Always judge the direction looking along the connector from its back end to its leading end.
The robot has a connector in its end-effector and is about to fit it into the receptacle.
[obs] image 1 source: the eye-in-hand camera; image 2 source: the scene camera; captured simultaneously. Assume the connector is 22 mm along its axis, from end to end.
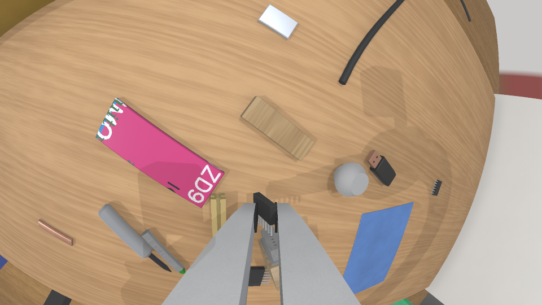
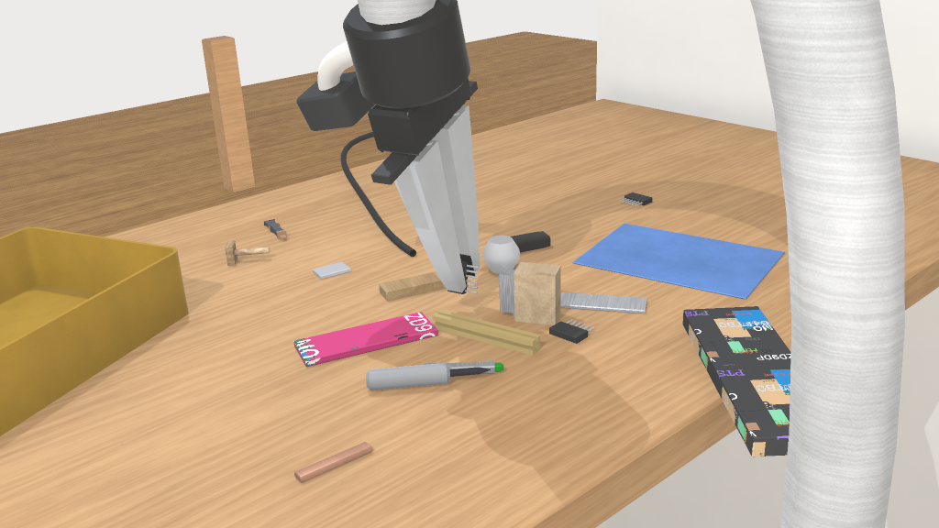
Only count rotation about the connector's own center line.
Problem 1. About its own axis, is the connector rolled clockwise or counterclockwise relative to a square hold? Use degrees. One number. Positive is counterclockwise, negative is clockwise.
29.7
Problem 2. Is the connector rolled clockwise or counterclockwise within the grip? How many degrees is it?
counterclockwise, 29.7 degrees
